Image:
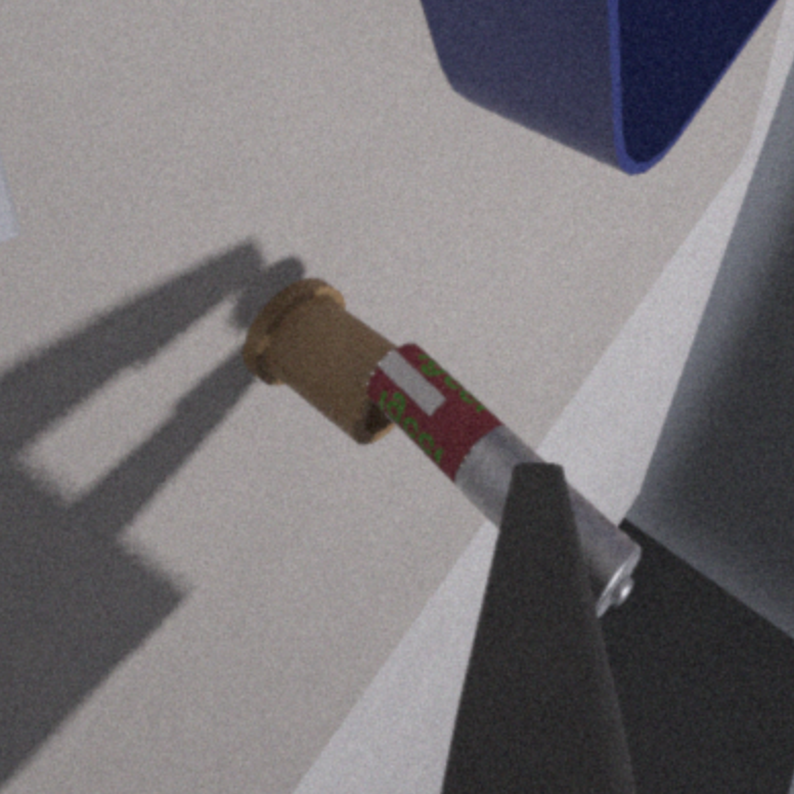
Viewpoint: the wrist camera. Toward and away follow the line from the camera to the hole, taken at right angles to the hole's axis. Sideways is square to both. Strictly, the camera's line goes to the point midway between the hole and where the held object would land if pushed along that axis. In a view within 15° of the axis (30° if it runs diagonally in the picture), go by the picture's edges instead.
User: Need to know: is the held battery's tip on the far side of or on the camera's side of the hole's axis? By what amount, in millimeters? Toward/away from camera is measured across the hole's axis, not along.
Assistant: 10.0 mm to the camera's side

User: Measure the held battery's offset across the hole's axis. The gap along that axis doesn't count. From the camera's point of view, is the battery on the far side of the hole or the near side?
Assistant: The near side

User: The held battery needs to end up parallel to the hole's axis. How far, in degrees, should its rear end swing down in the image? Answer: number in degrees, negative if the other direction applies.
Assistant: -7

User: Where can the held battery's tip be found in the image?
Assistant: (392, 369)

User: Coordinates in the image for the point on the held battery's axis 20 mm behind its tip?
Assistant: (482, 456)

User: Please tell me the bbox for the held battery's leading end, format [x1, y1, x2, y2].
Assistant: [366, 342, 417, 396]

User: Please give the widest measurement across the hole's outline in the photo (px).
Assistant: 74

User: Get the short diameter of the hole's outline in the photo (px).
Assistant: 30

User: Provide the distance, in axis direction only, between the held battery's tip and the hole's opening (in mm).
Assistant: 1.7

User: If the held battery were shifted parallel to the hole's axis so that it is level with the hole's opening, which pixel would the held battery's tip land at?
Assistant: (385, 363)
